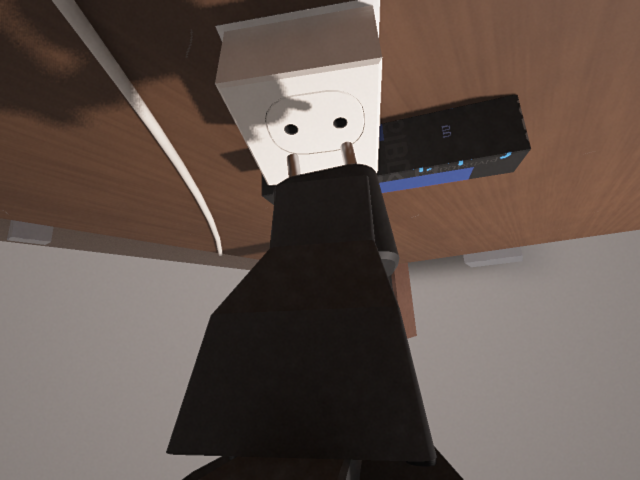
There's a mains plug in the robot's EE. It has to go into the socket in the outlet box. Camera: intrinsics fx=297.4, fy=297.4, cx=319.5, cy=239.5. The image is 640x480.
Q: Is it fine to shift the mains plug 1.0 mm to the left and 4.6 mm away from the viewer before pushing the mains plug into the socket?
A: Not yet. Tilt the mains plug's back end 6° to the left, pivoting on its tip. Then make that move, and slide it straight in.

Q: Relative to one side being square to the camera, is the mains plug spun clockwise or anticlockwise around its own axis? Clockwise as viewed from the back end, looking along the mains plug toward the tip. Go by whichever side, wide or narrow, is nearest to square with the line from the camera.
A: anticlockwise

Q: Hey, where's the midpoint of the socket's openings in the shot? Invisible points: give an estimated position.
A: [315, 126]

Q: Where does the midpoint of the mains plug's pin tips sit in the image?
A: [319, 151]

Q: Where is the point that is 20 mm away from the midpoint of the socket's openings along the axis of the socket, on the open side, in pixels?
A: [316, 168]

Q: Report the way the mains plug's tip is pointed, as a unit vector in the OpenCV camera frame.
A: [-0.14, -0.89, 0.43]

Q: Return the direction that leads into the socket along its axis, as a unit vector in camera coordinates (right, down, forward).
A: [-0.03, -0.91, 0.42]

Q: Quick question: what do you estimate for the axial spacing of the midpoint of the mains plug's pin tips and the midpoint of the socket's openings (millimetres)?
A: 16.2 mm

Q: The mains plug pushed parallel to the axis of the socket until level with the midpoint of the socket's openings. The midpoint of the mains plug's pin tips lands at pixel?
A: [318, 116]
